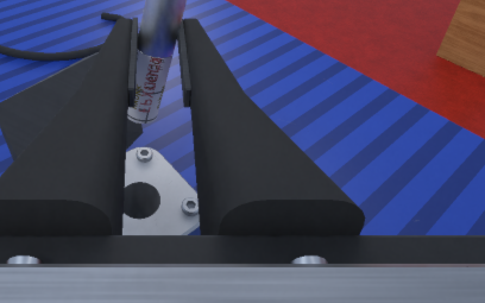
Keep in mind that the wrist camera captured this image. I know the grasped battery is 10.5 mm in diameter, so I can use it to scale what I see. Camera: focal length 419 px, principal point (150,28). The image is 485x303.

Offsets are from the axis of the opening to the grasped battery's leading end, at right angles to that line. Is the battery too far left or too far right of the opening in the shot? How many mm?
Right, 0.7 mm

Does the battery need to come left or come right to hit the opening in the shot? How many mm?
Left, 0.7 mm

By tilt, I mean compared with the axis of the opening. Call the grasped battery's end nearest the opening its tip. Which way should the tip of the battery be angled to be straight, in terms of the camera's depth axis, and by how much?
Away from the camera, 5°

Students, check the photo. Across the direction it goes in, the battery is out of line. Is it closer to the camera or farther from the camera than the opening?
Farther

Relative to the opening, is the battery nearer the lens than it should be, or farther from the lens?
Farther

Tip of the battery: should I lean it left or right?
Right.

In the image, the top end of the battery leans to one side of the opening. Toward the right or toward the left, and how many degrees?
Toward the right, 11°
